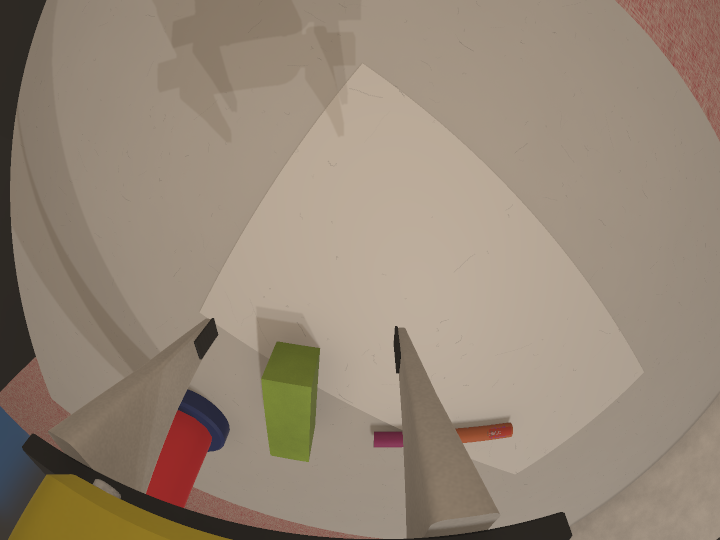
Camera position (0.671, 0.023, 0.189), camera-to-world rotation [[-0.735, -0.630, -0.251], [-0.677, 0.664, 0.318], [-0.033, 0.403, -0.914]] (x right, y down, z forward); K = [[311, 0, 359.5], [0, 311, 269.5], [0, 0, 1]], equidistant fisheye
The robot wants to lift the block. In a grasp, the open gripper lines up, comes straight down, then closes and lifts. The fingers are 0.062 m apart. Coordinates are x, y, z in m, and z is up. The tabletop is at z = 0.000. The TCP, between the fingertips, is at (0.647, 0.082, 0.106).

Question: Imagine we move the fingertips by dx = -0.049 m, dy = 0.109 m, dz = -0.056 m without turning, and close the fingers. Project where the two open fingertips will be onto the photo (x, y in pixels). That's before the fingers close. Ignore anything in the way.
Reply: (239, 408) and (323, 417)

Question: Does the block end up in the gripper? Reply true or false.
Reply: false

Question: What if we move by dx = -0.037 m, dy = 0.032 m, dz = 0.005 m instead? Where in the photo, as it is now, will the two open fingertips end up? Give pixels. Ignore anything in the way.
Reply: (253, 426) and (400, 436)

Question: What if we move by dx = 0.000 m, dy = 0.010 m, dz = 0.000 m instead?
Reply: (205, 341) and (372, 352)

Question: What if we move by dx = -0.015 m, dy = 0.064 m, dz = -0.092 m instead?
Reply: (247, 319) and (333, 323)

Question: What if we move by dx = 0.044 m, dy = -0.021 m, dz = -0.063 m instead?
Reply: (227, 175) and (350, 170)

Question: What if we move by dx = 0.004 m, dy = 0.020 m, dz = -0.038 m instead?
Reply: (224, 302) and (350, 307)

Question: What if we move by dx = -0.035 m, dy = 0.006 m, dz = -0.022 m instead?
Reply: (295, 353) and (436, 356)

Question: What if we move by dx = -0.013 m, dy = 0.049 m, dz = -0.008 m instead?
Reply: (203, 391) and (331, 406)

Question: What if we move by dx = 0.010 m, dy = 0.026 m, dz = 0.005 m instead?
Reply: (166, 354) and (318, 371)
